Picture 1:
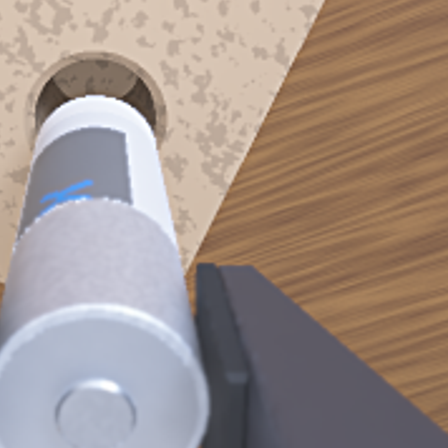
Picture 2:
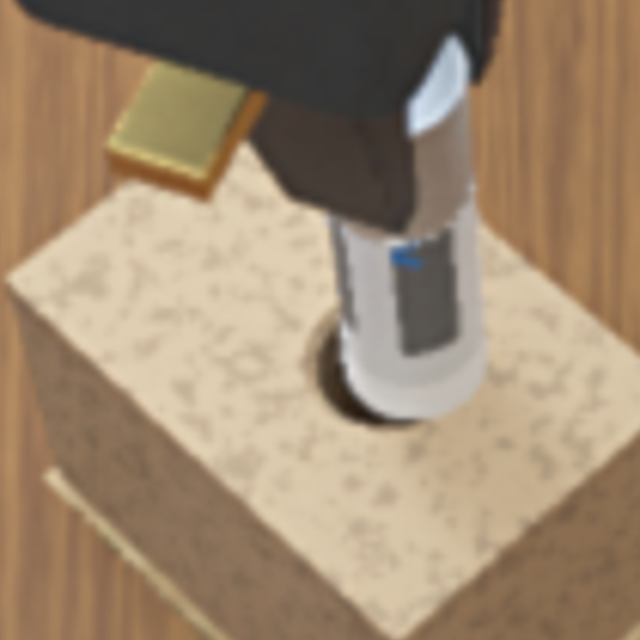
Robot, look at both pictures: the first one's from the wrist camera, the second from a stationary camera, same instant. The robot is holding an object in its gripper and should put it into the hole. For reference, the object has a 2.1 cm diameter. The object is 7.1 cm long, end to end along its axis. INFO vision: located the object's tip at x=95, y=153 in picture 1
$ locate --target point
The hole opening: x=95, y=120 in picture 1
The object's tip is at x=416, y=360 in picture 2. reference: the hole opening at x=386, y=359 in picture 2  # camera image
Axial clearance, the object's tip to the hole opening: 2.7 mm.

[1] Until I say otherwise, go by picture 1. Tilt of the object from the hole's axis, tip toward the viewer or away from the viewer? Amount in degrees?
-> 0°
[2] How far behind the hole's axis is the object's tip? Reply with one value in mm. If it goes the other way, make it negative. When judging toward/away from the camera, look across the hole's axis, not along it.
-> 5
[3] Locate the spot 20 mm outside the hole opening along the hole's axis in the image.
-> x=95, y=159
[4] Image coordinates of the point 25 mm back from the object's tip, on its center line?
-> x=95, y=211
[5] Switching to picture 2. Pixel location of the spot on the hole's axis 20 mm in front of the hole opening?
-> x=377, y=284
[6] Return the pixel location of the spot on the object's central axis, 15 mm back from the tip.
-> x=410, y=303
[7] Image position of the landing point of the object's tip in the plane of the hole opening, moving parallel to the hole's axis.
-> x=417, y=370
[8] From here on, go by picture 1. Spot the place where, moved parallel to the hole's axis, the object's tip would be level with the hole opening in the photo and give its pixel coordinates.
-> x=95, y=148
